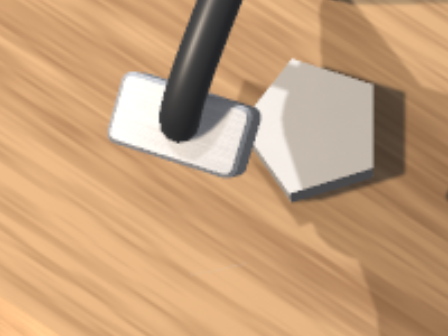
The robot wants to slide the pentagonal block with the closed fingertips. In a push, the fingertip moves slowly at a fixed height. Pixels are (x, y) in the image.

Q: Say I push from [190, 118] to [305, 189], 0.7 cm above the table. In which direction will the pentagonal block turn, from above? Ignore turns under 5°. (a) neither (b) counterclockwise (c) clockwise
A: b

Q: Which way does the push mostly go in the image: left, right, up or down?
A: right
